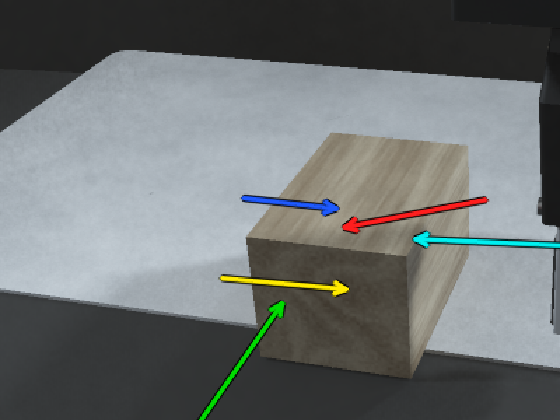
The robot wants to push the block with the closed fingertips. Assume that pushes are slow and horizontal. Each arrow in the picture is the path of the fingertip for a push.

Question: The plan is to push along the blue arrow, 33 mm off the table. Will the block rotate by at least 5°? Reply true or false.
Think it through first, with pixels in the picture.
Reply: The push goes from (243, 198) to (335, 208).
In the picture, it goes mostly right.
The center of mass is at (368, 247). Projected to the push's height, it's at (366, 212).
The push's line passes through the center of mass.
Pushing right, through the center of mass, slides it with almost no turn.
Answer: false
